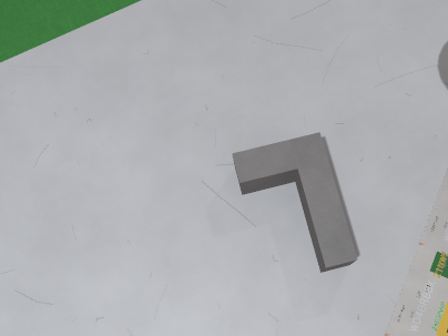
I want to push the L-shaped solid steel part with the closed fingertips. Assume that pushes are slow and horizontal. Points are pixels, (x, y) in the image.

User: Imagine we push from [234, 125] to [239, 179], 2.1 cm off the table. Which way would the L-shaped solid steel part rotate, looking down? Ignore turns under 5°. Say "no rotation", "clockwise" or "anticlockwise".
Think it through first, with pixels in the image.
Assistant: In the image, it goes mostly down.
The center of mass is at [303, 192].
The push's line passes left of the center of mass.
Pushing down, left of the center of mass, turns it counterclockwise.
Answer: anticlockwise
